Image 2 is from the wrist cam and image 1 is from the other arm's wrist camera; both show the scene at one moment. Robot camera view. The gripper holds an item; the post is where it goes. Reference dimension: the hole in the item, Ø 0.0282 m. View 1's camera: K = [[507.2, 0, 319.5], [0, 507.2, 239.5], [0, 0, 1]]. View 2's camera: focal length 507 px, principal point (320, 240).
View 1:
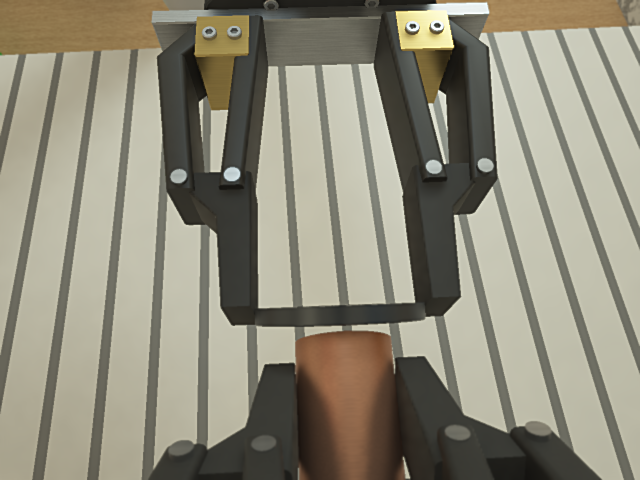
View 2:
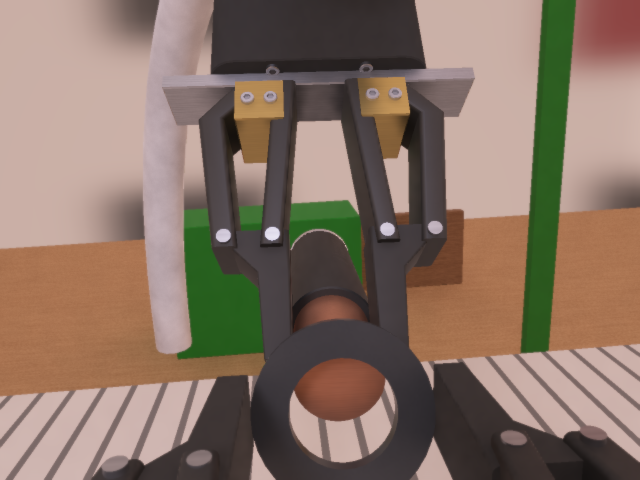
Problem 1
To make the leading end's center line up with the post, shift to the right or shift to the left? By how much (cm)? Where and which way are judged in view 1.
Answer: 0.05 cm right
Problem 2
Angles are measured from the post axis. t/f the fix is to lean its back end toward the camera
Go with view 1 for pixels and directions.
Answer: false
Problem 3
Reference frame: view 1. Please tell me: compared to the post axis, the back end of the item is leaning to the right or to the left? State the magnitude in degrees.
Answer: 1 degree right
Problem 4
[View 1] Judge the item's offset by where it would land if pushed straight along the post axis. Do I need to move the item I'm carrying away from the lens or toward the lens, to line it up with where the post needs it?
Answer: I need to move it toward the lens.
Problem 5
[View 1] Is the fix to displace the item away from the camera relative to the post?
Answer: No
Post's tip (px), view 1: (342, 341)
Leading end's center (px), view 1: (339, 322)
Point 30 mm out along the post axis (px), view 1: (335, 238)
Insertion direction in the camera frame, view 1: [0.05, 0.92, -0.38]
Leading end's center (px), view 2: (342, 408)
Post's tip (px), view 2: (339, 379)
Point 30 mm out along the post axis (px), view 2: (350, 445)
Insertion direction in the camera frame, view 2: [-0.04, -0.21, 0.98]
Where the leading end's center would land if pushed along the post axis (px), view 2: (340, 396)
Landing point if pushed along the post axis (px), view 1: (341, 344)
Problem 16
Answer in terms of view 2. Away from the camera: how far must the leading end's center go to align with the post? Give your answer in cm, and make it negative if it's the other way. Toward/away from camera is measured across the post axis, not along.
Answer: -0.51
